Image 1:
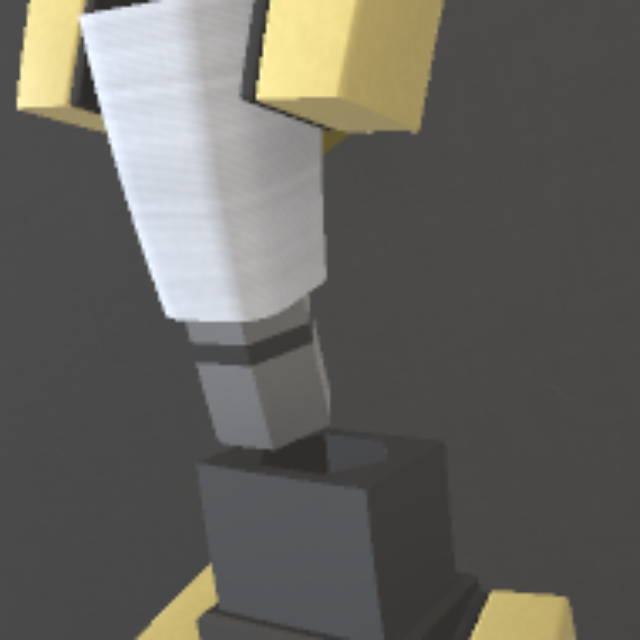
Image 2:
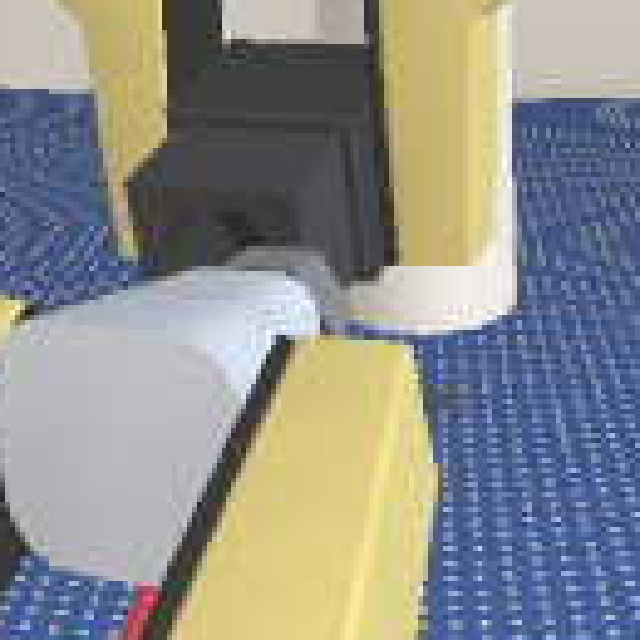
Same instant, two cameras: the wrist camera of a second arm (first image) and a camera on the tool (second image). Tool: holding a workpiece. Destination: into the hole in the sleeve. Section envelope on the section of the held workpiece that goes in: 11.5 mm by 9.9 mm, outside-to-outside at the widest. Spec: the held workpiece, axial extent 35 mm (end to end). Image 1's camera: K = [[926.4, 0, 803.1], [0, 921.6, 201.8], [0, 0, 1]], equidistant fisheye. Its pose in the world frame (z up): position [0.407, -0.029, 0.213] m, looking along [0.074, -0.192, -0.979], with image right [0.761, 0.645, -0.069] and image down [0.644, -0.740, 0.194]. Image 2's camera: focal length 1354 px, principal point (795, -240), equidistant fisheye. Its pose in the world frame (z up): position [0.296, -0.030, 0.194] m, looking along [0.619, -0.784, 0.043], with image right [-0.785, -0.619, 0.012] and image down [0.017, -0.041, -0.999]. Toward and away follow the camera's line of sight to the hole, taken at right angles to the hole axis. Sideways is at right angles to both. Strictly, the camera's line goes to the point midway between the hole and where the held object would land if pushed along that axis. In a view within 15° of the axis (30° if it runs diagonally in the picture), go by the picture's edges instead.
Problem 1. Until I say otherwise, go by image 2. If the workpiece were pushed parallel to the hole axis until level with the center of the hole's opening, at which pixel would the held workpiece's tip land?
(295, 296)

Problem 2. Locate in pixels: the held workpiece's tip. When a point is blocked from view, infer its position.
(290, 304)

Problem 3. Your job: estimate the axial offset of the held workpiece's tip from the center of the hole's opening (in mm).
1

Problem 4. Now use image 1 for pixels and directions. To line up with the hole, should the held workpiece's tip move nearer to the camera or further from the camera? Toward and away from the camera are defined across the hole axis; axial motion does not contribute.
nearer

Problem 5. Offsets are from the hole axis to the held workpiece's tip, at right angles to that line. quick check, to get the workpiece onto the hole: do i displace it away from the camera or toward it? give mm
toward the camera, 6 mm

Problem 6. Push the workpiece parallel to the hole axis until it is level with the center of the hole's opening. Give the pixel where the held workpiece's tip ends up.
(278, 436)

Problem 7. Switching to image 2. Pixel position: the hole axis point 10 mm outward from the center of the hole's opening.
(177, 324)

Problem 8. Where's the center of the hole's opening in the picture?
(220, 264)

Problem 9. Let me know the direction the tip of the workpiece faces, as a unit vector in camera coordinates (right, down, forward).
[-0.06, 0.11, 0.99]

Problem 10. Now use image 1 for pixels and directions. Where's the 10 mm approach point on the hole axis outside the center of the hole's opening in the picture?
(315, 328)

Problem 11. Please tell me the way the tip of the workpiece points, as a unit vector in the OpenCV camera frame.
[0.03, 0.96, 0.26]

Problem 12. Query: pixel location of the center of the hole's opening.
(323, 452)

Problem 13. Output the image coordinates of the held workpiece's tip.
(276, 420)

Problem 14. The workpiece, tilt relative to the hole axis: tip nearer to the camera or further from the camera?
further

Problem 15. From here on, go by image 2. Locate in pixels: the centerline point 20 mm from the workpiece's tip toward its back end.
(205, 381)

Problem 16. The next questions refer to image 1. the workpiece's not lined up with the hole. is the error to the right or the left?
to the left
